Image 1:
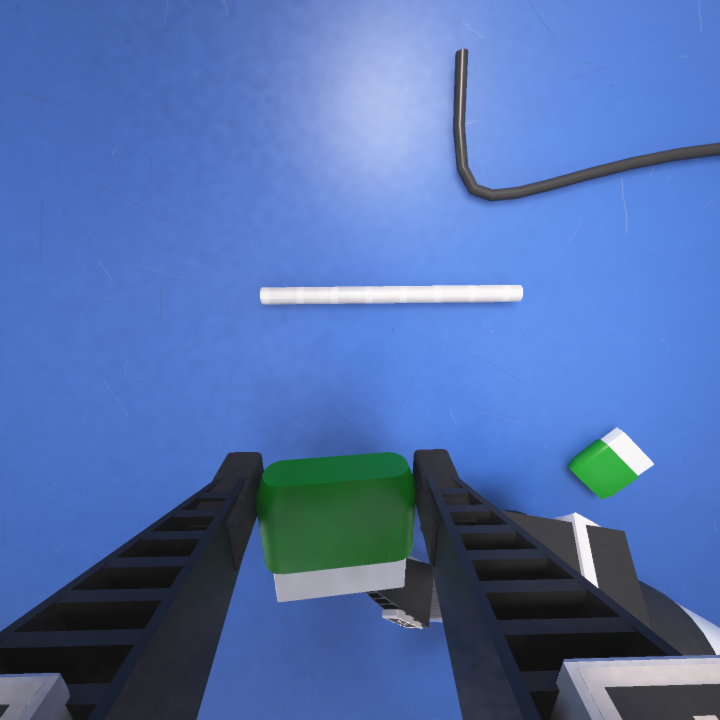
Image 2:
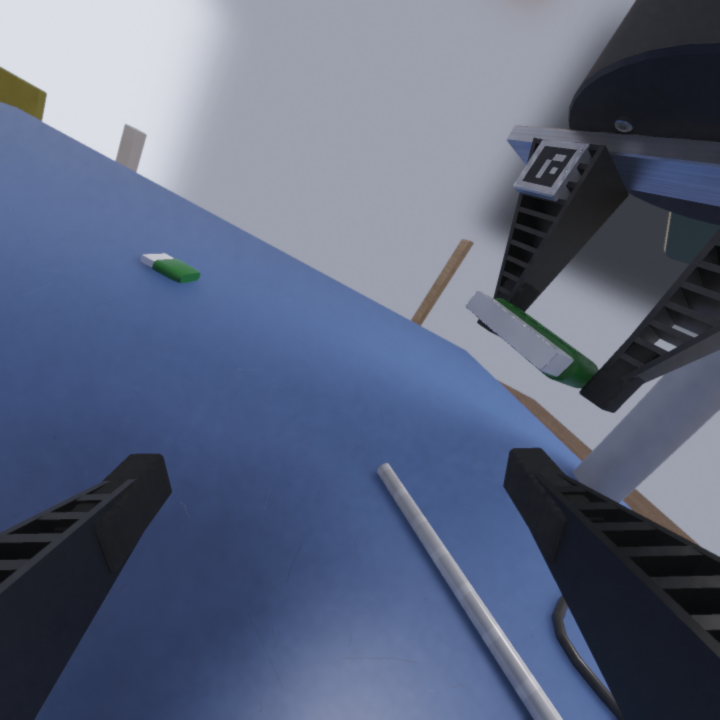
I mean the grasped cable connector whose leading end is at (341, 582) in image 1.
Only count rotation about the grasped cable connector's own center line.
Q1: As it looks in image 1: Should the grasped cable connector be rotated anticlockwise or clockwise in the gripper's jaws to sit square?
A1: clockwise
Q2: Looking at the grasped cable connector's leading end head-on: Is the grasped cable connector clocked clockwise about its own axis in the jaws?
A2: yes
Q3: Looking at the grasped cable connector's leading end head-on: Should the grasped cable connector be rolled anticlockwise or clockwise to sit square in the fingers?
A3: anticlockwise
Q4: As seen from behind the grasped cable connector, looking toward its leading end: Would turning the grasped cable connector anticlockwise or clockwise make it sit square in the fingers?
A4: clockwise
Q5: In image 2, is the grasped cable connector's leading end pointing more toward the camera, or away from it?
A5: toward
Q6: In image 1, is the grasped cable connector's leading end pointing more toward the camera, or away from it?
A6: away
